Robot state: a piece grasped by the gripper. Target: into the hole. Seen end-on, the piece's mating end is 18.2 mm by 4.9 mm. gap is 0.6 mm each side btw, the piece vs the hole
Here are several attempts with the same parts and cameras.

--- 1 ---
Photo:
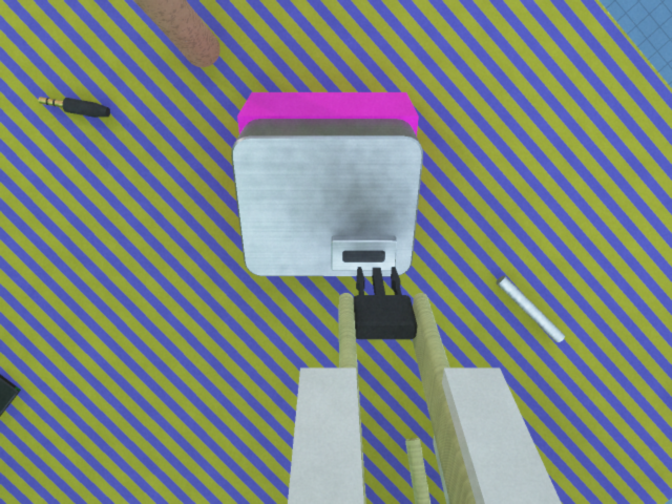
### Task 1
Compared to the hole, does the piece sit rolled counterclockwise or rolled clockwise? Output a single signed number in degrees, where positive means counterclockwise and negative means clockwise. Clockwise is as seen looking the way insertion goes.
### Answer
0.0
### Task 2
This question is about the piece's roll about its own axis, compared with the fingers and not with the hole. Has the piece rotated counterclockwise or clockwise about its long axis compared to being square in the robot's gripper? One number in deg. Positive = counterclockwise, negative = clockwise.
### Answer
0.0
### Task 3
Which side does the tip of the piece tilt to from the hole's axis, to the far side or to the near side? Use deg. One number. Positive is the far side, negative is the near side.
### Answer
2.7
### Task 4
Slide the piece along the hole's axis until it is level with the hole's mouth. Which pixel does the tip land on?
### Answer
[374, 258]
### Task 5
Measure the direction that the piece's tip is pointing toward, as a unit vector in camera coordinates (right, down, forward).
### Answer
[0.00, -0.48, 0.88]

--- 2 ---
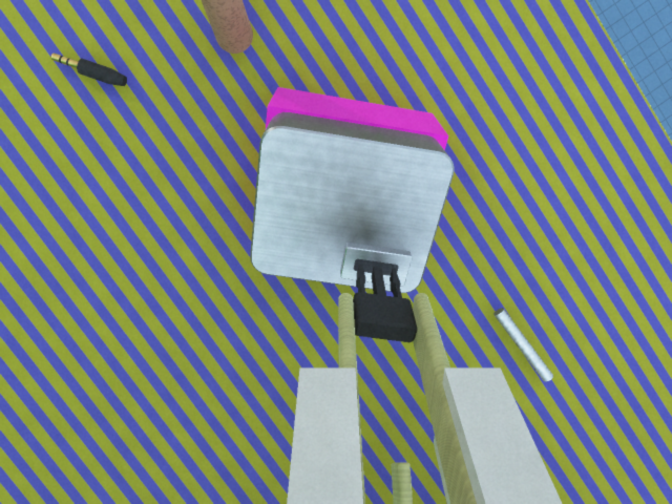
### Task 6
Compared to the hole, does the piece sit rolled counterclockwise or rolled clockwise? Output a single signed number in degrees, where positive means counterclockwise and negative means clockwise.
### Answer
0.0
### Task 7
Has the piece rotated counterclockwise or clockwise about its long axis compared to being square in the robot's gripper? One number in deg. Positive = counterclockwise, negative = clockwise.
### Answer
-9.3
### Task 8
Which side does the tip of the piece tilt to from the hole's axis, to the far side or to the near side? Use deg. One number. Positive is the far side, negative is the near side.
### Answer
0.0
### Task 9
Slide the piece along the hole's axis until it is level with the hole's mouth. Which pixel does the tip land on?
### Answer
[375, 268]
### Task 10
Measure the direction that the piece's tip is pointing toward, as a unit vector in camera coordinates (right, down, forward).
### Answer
[0.00, -0.48, 0.88]

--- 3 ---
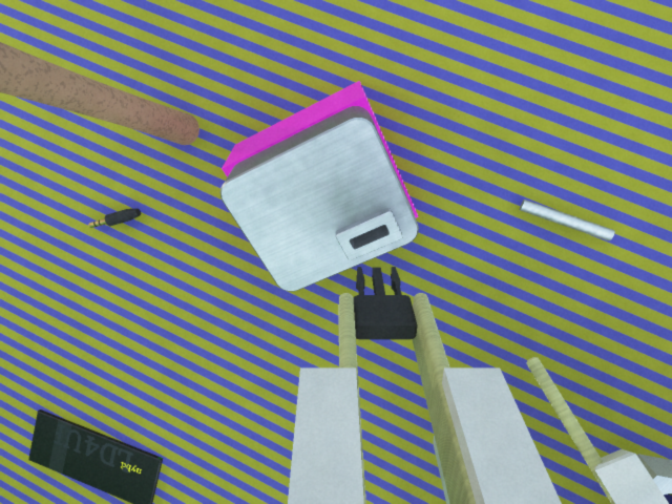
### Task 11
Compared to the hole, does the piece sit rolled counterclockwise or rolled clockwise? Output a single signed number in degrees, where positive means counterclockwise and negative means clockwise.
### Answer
-26.2
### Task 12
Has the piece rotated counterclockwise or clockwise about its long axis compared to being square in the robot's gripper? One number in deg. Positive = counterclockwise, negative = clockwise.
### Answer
0.0
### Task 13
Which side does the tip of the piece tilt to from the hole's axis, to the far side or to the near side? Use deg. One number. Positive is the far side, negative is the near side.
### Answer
0.0
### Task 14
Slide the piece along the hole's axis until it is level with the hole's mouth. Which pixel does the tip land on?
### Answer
[371, 243]
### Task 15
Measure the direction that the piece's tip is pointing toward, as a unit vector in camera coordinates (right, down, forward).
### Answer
[0.00, -0.48, 0.88]
